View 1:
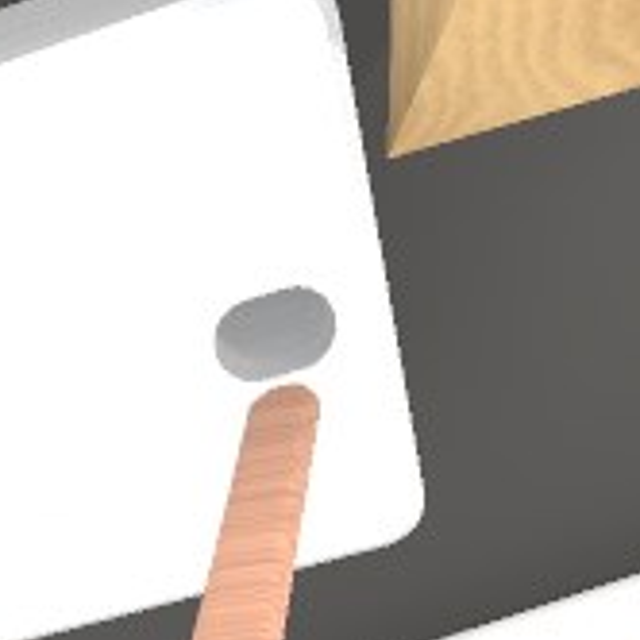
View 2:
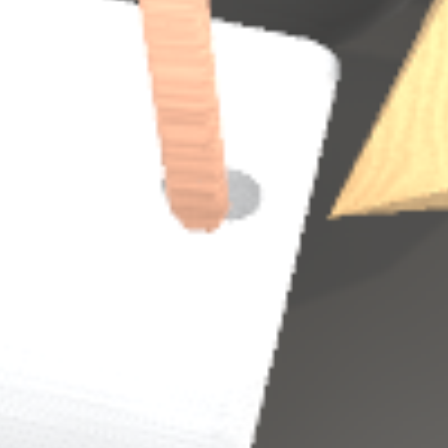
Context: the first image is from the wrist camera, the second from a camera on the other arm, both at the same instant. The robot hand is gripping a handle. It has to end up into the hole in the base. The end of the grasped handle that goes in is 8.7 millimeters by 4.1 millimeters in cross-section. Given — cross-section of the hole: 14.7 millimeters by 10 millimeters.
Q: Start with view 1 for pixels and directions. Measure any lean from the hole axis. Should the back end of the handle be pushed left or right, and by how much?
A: Right, 11°

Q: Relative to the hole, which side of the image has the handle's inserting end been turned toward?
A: Right

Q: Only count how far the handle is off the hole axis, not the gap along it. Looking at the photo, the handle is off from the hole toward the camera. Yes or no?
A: No

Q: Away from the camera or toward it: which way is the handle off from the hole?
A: away
